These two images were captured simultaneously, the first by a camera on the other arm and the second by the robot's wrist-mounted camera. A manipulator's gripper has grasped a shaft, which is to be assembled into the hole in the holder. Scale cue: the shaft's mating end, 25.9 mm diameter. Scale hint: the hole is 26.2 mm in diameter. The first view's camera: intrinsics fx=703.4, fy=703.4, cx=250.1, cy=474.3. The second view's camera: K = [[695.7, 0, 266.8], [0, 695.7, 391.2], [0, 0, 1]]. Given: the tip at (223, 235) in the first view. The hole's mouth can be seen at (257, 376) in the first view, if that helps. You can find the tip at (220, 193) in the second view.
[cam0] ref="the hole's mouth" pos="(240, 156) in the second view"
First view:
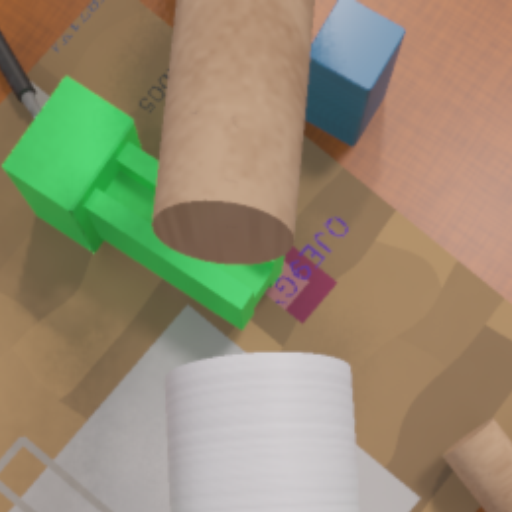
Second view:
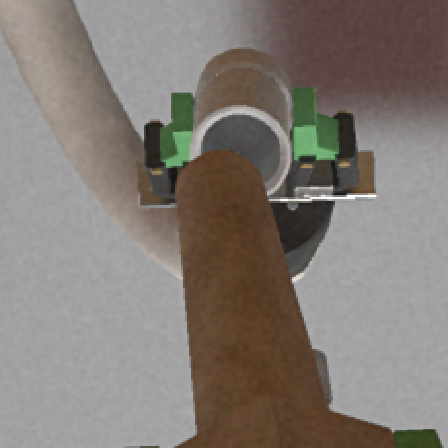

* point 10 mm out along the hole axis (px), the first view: (254, 320)
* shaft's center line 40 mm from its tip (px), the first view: (243, 33)
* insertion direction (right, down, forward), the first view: [0.05, 1.00, -0.08]
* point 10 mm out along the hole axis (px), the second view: (239, 171)
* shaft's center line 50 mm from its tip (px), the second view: (238, 289)
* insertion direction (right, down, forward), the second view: [0.00, -0.70, 0.71]
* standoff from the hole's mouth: 26.8 mm
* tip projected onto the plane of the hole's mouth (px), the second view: (224, 151)
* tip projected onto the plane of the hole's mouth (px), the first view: (230, 380)
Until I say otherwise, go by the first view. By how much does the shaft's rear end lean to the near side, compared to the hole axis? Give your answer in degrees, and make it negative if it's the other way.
-1.4
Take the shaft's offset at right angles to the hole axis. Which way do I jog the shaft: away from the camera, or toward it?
toward
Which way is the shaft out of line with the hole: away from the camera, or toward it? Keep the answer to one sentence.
It is out of line away from the camera.
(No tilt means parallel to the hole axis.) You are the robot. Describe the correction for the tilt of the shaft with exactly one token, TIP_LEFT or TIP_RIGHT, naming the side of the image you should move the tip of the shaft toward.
TIP_RIGHT
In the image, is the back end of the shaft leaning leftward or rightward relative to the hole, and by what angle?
Rightward, 8.1°
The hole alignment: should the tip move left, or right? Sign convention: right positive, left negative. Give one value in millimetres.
4.8
